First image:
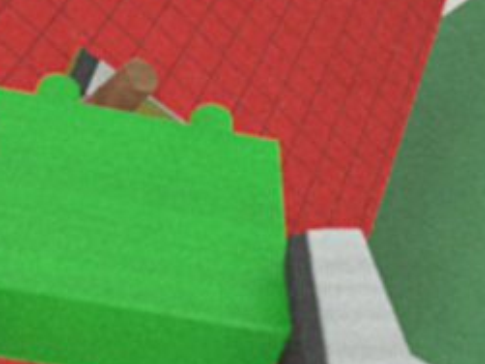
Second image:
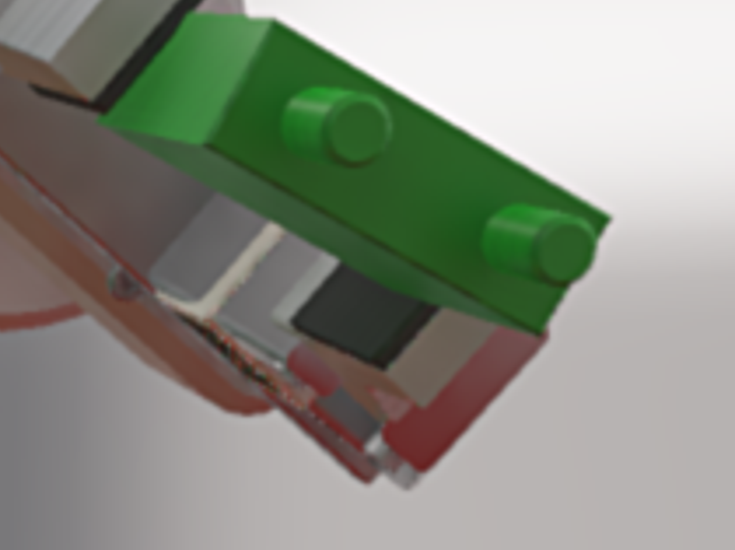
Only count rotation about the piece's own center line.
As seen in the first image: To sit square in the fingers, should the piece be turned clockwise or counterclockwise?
Counterclockwise
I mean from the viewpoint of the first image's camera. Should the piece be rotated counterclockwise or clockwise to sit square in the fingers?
Counterclockwise
